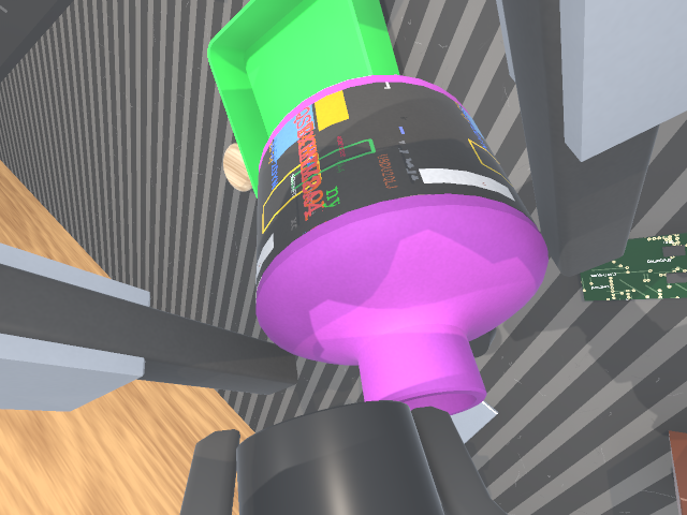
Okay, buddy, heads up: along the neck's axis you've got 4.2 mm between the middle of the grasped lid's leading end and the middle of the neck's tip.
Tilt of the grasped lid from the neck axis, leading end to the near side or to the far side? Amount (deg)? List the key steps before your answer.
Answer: Leading end at (325, 430)
10 mm back along its center line: (337, 493)
If it were straight, that would be at (331, 495)
The difference has a component of 0.2 px to the far side
At about 0.9 px/mm, that's 0.2 / 0.9 = 0.2 mm
Its rear end leans asin(0.2 / 10) = 1° that way, so its leading end points to the near side
So: near side, 1°

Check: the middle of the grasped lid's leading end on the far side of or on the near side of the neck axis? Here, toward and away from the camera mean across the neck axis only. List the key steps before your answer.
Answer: Leading end at (325, 430), neck at (426, 409)
Gap along the axis ≈ 4.2 mm
Pushed straight on, it lands at (323, 406)
Its miss has a component of 19.4 px to the near side
Scale that way ≈ 1.18 px/mm
Offset = 19.4 / 1.18 = 16.4 mm
So: near side

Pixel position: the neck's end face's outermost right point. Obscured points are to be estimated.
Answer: (484, 399)

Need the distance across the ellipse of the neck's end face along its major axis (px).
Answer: 117 px

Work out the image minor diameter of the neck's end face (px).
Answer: 26 px

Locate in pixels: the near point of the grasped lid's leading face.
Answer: (308, 412)

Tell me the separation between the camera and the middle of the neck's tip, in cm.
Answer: 9.1 cm

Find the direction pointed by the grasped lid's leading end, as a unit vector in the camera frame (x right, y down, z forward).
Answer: [-0.23, -0.79, 0.57]

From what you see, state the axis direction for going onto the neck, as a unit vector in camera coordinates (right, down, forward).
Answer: [-0.13, -0.80, 0.59]

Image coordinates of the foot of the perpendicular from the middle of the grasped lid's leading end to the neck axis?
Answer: (431, 429)
